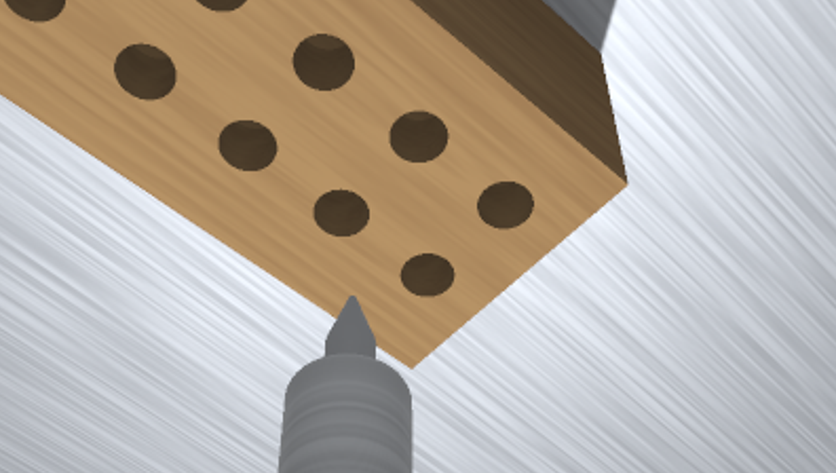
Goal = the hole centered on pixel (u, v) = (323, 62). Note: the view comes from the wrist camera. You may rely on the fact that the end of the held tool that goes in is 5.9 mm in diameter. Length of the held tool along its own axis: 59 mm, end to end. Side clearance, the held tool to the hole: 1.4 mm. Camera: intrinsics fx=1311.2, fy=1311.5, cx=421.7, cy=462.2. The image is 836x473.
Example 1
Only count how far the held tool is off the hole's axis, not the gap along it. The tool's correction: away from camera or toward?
Toward the camera.
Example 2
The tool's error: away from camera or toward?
Away from the camera.
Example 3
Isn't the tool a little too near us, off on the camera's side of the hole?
No
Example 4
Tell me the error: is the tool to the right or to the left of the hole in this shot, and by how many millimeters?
To the right, 5.8 millimeters
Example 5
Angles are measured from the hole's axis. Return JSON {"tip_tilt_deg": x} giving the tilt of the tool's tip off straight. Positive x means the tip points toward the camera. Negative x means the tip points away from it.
{"tip_tilt_deg": -2}
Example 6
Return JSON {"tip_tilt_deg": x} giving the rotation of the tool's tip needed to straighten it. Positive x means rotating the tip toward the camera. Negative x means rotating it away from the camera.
{"tip_tilt_deg": 2}
